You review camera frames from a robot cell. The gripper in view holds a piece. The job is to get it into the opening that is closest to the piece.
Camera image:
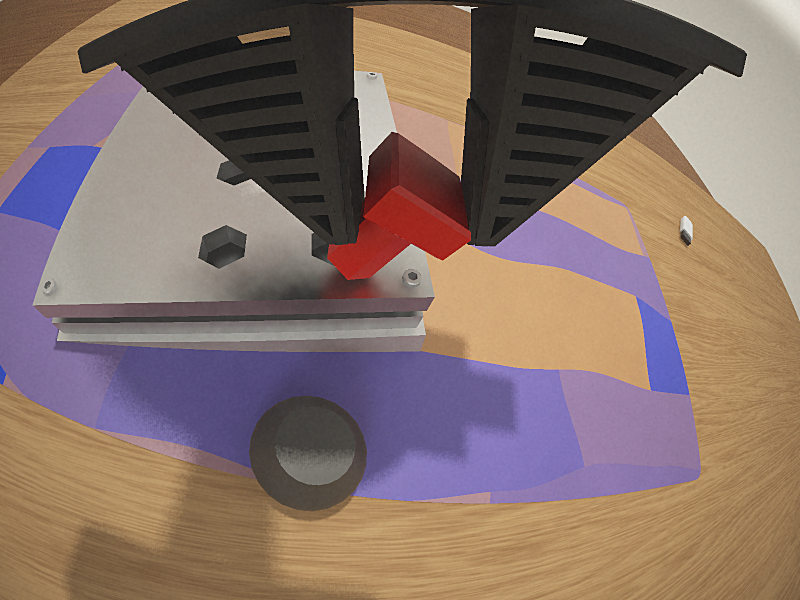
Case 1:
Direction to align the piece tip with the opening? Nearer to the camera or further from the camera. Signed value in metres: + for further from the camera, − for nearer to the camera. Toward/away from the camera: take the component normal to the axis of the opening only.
0.0070

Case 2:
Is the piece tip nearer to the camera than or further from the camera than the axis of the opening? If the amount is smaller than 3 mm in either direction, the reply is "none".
Nearer

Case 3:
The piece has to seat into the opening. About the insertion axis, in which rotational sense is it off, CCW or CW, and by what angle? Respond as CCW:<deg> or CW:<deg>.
CW:10

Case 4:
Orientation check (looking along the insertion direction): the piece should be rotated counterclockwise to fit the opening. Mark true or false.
True

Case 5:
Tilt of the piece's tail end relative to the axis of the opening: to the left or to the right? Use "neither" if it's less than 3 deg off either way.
Right

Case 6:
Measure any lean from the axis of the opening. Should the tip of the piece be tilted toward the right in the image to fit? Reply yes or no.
yes

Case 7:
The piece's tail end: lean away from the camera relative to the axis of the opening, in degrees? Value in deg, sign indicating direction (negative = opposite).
4

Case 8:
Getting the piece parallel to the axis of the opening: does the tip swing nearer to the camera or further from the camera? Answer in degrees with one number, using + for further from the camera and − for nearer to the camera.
4

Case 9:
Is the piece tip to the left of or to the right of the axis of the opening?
Right

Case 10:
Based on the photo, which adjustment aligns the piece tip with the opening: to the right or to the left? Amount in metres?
Left, 0.0038 m
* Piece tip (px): (348,258)
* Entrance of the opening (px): (335,244)
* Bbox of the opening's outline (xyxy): [311, 224, 359, 265]
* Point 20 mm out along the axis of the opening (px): (342,190)
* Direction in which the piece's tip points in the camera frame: [-0.63, 0.44, 0.64]
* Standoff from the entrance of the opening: 0.0038 m
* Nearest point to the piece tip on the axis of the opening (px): (336,235)
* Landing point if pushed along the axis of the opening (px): (346,267)
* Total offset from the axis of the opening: 0.0080 m
